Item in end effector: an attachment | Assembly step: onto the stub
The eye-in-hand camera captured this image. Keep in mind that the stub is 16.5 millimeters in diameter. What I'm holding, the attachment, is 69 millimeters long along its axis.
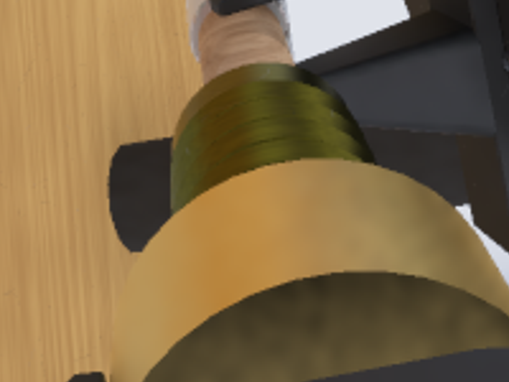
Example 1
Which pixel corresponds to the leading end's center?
[265, 149]

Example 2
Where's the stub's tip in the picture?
[250, 81]

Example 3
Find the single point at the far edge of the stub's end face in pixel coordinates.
[258, 114]

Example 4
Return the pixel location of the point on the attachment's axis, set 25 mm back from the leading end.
[285, 232]

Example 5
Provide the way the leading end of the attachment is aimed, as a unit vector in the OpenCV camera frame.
[-0.09, -0.26, 0.96]

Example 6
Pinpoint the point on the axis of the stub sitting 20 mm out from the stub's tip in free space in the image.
[261, 128]

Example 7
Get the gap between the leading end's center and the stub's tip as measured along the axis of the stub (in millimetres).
28

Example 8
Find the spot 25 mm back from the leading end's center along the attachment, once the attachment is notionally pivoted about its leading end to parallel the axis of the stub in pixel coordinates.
[284, 232]

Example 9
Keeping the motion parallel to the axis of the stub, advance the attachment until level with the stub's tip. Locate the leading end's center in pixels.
[249, 82]

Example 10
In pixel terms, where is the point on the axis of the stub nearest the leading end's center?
[266, 149]

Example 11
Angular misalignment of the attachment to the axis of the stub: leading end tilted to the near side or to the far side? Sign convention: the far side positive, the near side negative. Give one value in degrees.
0
